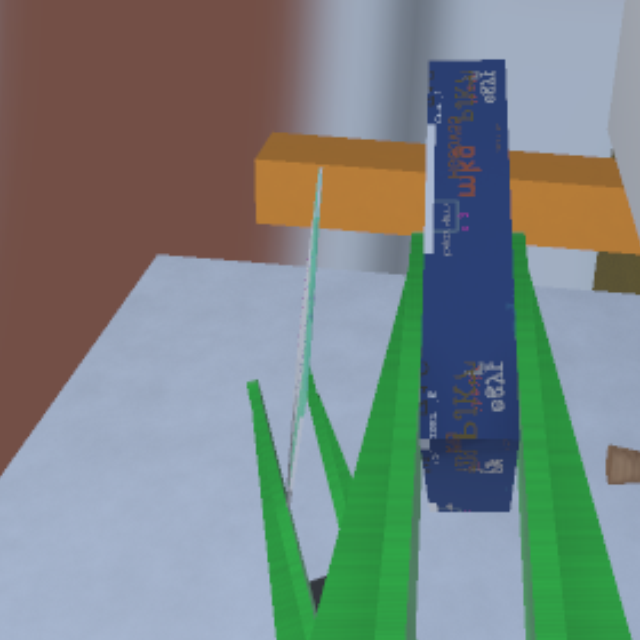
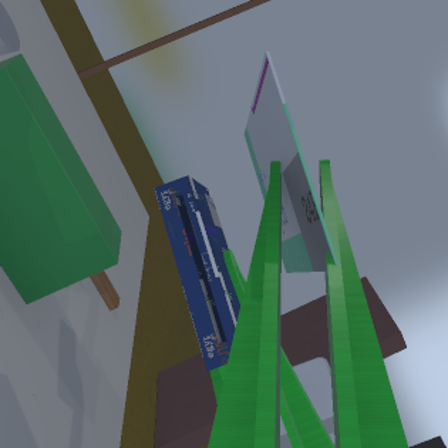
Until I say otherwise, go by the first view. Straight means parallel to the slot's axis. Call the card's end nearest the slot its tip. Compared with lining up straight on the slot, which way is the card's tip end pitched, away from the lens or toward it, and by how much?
Away from the lens, 2°

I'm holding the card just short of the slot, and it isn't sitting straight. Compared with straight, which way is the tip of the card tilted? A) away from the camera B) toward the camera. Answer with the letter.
A

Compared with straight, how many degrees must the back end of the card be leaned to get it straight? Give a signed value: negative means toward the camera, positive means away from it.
+2°

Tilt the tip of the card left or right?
Left

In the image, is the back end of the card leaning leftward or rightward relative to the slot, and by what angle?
Leftward, 12°

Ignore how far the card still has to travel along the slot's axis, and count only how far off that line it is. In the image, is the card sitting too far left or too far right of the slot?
Left

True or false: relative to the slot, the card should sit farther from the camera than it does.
False
